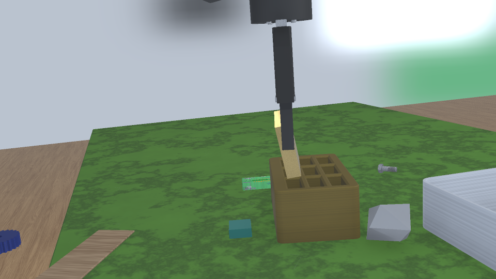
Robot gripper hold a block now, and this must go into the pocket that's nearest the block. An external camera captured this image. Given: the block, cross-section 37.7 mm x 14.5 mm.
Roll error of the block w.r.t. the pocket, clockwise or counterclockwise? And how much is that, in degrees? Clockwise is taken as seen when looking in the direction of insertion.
4.1° clockwise
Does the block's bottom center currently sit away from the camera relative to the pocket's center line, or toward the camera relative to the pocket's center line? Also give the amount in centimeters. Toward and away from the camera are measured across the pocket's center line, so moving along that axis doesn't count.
Can't tell exactly from this view: probably between 0.90 cm toward and 0.70 cm away. I'd look again from closer, or from another side.
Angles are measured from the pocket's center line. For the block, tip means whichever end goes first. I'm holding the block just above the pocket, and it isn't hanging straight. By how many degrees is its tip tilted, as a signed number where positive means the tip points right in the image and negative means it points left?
8.8°
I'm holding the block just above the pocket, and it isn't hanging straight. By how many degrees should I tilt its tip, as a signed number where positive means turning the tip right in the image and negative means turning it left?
-8.8°
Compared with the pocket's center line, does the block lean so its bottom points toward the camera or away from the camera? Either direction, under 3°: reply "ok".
away
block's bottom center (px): (293, 167)
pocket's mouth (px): (293, 182)
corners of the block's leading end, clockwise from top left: (285, 160), (299, 157), (301, 176), (287, 178)
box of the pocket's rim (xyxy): [285, 177, 303, 188]
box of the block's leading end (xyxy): [285, 157, 301, 178]
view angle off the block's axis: 58.9°
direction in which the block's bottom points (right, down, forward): [0.24, 0.86, 0.45]
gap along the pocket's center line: 1.59 cm
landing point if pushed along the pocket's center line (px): (294, 182)
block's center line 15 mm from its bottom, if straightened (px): (292, 154)
